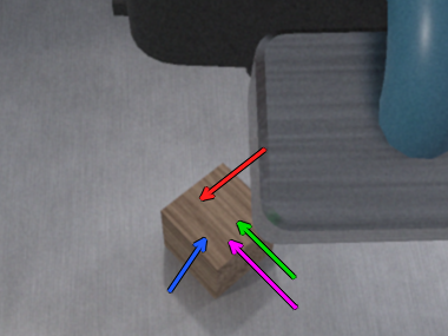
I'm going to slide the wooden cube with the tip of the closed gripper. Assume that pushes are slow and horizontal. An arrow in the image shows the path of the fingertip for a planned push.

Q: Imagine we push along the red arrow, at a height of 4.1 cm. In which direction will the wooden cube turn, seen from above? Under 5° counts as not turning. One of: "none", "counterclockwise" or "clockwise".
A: counterclockwise

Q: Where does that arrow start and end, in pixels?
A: From (264, 149) to (202, 198)
